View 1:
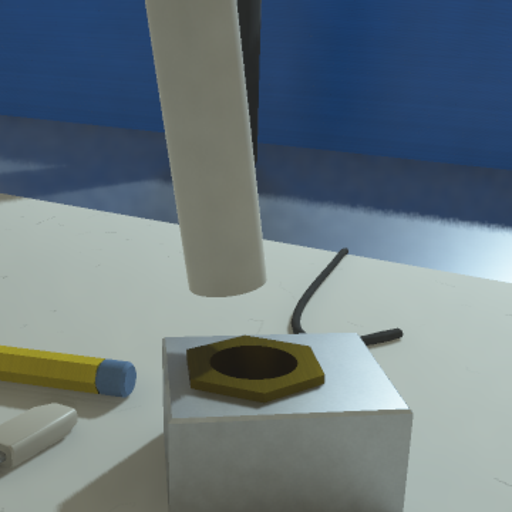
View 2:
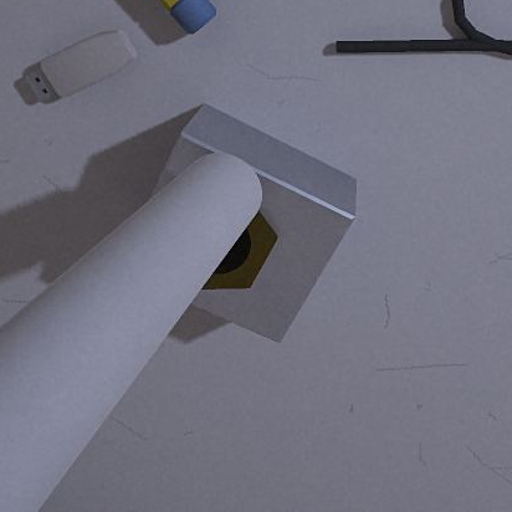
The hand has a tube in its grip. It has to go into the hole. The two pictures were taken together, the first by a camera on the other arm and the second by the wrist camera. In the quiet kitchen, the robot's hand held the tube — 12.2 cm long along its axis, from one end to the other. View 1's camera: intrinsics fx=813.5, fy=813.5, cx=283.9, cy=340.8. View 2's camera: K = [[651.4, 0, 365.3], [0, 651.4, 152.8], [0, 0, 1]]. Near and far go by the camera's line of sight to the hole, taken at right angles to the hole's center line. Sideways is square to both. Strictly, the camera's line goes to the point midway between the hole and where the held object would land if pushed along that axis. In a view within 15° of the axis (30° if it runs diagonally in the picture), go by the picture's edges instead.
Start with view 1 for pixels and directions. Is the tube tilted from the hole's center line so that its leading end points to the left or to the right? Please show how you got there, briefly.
Leading end at (228, 282)
50 mm back along its center line: (200, 71)
If it were straight, that would be at (230, 70)
The difference has a component of 30.0 px to the left
At about 4.49 px/mm, that's 30.0 / 4.49 = 6.7 mm
Its tail end leans asin(6.7 / 50) = 8° that way, so its leading end points to the right
Answer: Right
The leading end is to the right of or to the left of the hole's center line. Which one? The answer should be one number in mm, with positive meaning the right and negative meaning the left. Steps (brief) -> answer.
Leading end at (228, 282), hole at (253, 361)
Gap along the axis ≈ 12.4 mm
Pushed straight in, it lands at (227, 329)
Its miss has a component of 26.9 px to the left
Scale that way ≈ 4.15 px/mm
Offset = 26.9 / 4.15 = 6.5 mm
Answer: -6.5
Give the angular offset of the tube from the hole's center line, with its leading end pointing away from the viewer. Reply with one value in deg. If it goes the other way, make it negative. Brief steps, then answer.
If it were straight, the tube would be seen about 73° from end-on
It's seen about 70° from end-on
Its tail end leans 73 - 70 = 3° toward the viewer, so its leading end points away from the viewer
Answer: 3
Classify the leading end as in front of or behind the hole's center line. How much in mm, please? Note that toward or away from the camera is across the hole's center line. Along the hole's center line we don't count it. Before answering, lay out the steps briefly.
View 1: leading end at (228, 282), hole at (253, 361)
View 2: leading end at (223, 190), hole at (213, 241)
Let g be the gap along the axis, d the offset away from view 1's camera, and s the offset to the right in view 1
s ≈ -6.5 mm
In view 1 it looks 19.4 mm out along the axis: 0.92 g + 0.39 d + 0.01 s = 19.4
In view 2 it looks -12.0 mm out along the axis: 0.52 g - 0.84 d + 0.14 s = -12.0
Solving: g = 12.3 mm, d = 20.8 mm
Answer: Behind, 20.8 mm
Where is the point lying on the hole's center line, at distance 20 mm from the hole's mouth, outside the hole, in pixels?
(255, 278)
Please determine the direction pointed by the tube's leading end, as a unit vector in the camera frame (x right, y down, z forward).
[0.09, 0.91, 0.41]
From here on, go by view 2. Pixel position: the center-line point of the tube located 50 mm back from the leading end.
(122, 298)
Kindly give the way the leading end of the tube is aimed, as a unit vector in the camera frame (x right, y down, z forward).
[0.14, -0.31, 0.94]
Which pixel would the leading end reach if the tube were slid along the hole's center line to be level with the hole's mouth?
(232, 171)
